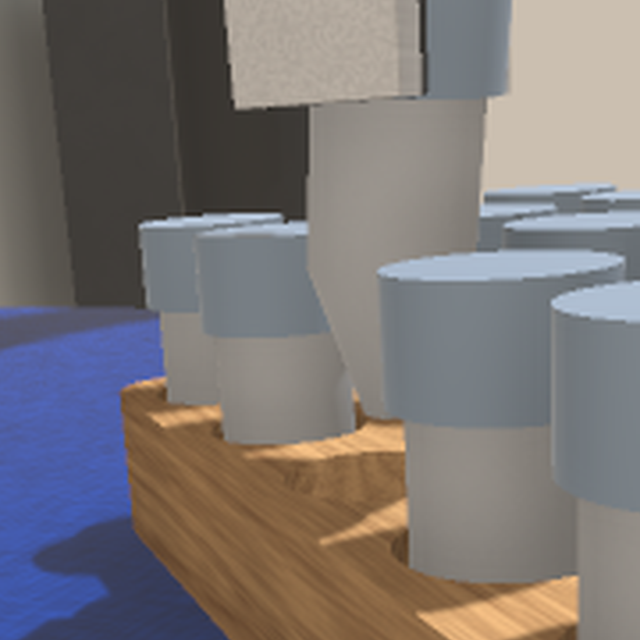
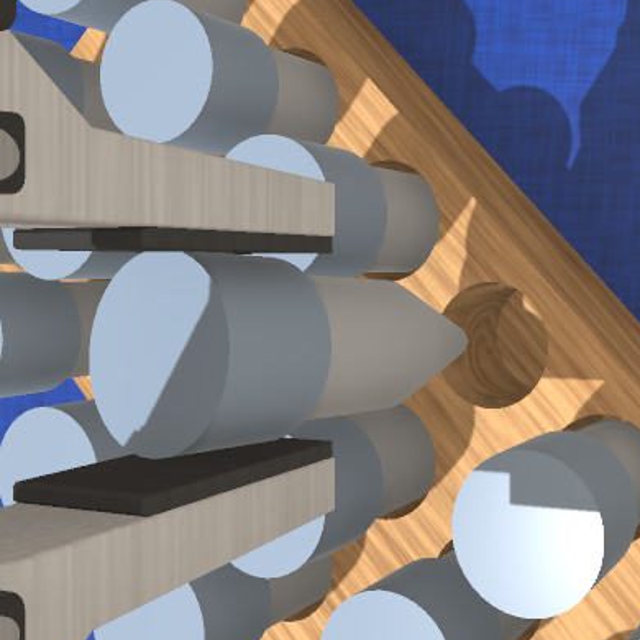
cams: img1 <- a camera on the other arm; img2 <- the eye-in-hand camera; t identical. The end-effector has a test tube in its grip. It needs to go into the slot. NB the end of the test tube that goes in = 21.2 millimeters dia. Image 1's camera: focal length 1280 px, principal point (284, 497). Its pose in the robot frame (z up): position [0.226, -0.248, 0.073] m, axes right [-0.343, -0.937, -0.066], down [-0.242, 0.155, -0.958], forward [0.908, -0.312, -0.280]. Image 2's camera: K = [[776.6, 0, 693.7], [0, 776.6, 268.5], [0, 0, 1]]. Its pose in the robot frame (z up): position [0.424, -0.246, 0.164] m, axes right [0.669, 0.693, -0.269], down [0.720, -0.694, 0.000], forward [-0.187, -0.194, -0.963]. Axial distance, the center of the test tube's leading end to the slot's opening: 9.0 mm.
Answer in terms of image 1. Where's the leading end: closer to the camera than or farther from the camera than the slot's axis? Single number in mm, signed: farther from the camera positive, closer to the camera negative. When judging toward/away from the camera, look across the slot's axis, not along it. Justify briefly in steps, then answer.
Image 1: leading end at (384, 412), slot at (377, 474)
Image 2: leading end at (455, 341), slot at (490, 345)
Let g be the gap along the axis, d the offset away from image 1's camera, and s the offset to the right in image 1
s ≈ 1.3 mm
In image 1 it looks 8.1 mm out along the axis: 0.96 g + 0.27 d = 8.1
In image 2 it looks -1.9 mm across the axis (down is positive): 0.99 d + 0.17 s = -1.9
Solving: g = 9.0 mm, d = -2.1 mm
Answer: -2.1

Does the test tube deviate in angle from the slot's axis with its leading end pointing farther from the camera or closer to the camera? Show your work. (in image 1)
If it were straight, the test tube would be seen about 77° from end-on
It's seen about 72° from end-on
Its tail end leans 77 - 72 = 5° closer to the camera, so its leading end points farther from the camera
Answer: Farther

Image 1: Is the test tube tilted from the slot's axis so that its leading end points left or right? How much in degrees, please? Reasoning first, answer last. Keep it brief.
Leading end at (384, 412)
30 mm back along its center line: (394, 180)
If it were straight, that would be at (373, 178)
The difference has a component of 20.4 px right
At about 8.08 px/mm, that's 20.4 / 8.08 = 2.5 mm
Its tail end leans asin(2.5 / 30) = 5° that way, so its leading end points left
Answer: Left, 5°
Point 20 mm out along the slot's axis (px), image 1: (370, 327)
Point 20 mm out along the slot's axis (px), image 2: (429, 356)
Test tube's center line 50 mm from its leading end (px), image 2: (196, 351)
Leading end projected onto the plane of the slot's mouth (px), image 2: (481, 337)
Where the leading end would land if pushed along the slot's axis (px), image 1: (387, 477)
